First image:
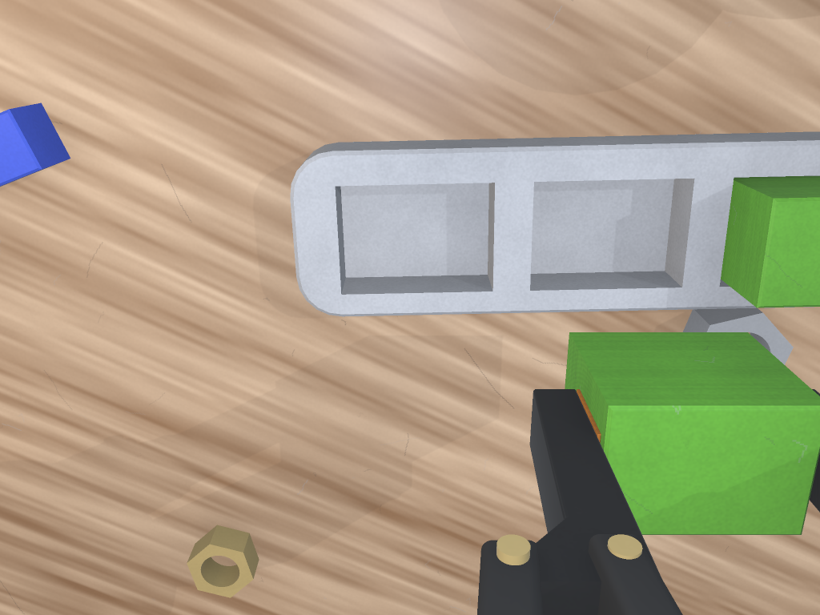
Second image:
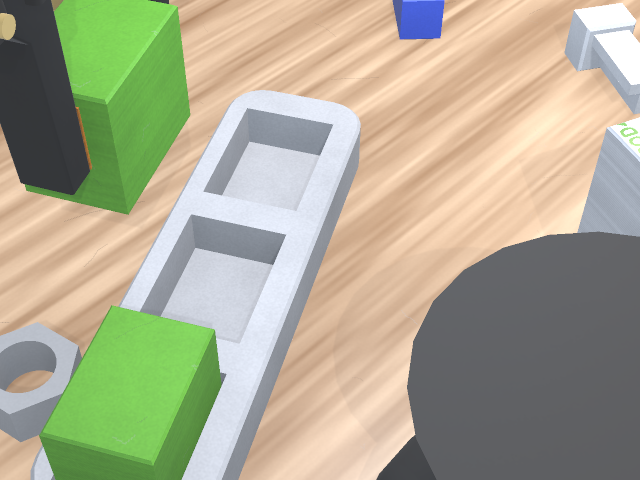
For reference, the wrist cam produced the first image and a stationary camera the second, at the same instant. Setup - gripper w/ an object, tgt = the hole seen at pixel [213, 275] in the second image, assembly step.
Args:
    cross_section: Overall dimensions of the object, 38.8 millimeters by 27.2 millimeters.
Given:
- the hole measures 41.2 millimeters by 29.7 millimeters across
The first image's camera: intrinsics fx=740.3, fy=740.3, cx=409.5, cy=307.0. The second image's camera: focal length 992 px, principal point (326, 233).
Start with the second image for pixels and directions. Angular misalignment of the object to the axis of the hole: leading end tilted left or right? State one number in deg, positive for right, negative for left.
0.0
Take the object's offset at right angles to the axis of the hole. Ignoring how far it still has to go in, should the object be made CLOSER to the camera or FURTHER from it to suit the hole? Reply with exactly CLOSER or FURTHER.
CLOSER
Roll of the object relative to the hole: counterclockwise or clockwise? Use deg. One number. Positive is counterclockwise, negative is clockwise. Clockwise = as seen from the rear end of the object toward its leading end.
-1.3
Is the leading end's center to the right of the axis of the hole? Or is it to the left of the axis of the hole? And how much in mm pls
left, 21.6 mm
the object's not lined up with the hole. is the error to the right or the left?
to the left
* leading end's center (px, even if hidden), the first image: (650, 387)
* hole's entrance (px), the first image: (610, 236)
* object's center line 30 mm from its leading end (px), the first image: (699, 459)
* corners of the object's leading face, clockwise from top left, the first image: (571, 333), (742, 333), (725, 437), (563, 437)
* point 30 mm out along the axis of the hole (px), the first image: (643, 270)
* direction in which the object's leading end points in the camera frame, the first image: [0.00, -0.35, 0.94]
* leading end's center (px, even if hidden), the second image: (112, 153)
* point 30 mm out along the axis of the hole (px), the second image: (205, 199)
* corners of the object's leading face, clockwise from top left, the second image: (98, 99), (187, 118), (127, 214), (30, 191)
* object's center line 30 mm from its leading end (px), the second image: (92, 57)
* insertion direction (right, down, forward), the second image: [-0.01, 0.68, 0.73]
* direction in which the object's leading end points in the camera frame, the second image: [-0.01, 0.68, 0.73]
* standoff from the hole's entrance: 40.3 mm
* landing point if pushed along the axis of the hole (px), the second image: (133, 258)
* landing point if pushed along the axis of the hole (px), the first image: (605, 321)
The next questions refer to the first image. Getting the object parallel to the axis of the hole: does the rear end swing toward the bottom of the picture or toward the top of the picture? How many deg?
0.0°
